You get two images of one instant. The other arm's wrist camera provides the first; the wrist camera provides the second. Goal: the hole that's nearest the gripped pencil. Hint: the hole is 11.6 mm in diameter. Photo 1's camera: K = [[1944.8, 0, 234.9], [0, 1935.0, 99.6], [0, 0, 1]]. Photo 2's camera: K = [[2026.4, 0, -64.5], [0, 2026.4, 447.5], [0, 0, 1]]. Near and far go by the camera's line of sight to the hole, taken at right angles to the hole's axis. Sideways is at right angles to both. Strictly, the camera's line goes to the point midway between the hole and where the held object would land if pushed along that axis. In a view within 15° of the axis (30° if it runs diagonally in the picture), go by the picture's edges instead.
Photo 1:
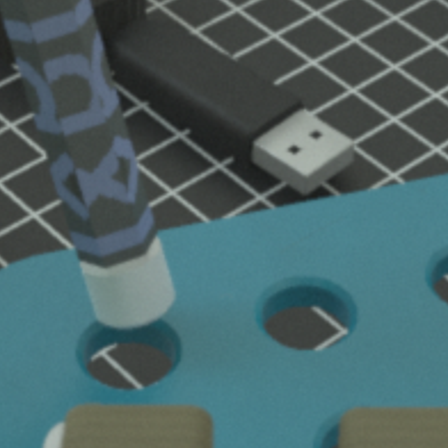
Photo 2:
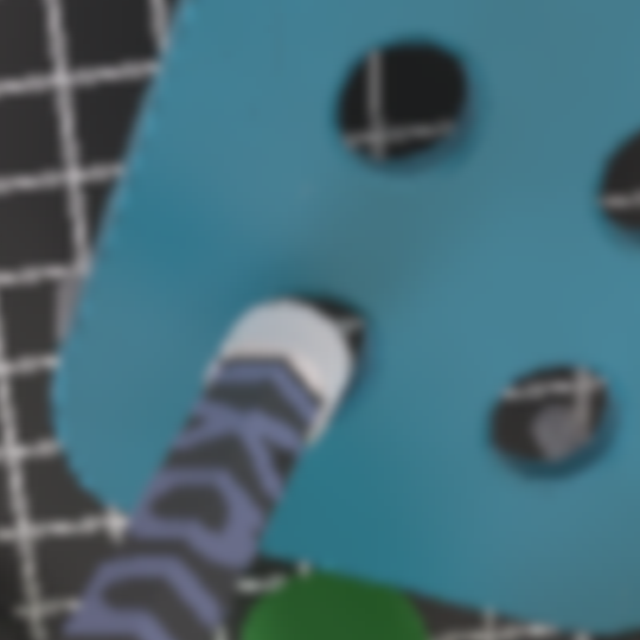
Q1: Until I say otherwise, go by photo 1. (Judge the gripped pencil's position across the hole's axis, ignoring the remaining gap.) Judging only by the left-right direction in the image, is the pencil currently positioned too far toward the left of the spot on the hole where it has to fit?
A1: No
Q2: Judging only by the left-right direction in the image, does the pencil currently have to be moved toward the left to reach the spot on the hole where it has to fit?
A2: Yes
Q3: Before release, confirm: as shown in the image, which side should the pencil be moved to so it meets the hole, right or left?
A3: Left
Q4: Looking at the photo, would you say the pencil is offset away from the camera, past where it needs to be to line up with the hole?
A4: Yes
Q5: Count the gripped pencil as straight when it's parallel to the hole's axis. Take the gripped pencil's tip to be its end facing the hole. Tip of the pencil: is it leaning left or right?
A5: Right.
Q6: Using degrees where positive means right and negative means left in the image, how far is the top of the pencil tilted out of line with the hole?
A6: -13°
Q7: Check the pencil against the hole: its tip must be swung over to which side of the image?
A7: Left
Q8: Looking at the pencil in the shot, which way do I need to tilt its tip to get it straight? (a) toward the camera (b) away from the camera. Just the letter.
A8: b
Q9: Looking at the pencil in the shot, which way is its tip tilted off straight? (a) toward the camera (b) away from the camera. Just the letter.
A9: a
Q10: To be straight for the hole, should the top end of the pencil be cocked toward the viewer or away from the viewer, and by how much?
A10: Toward the viewer, 17°
